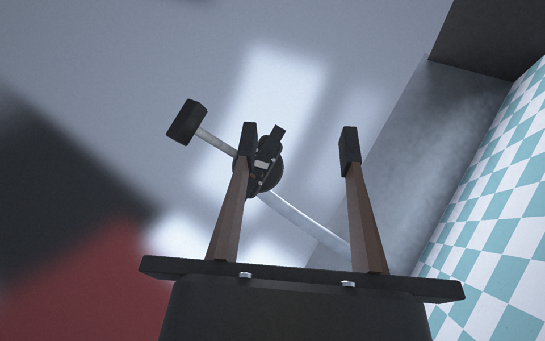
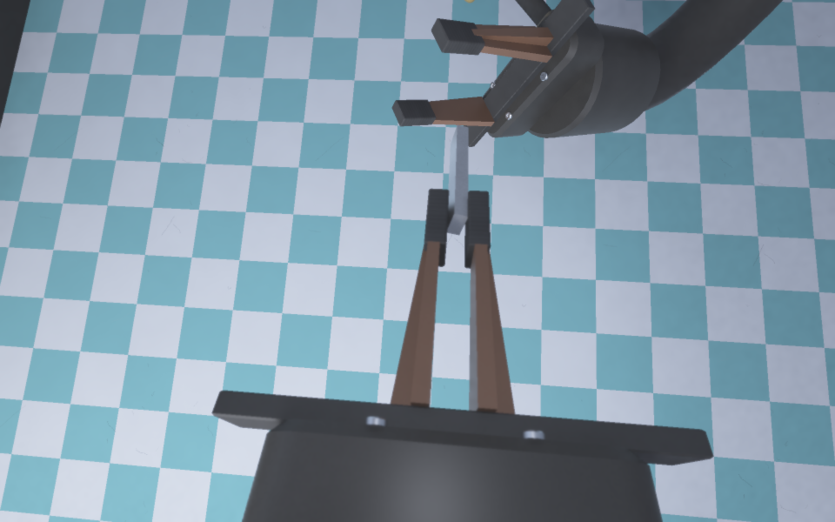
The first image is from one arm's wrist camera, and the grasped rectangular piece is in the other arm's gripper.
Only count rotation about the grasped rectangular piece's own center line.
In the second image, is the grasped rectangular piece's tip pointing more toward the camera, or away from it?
Away

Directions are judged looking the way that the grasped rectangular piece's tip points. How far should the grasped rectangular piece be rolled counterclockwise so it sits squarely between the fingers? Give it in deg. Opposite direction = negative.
+13

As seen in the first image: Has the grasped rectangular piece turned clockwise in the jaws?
No

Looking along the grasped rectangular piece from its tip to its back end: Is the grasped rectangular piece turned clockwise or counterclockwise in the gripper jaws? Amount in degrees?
13° counterclockwise
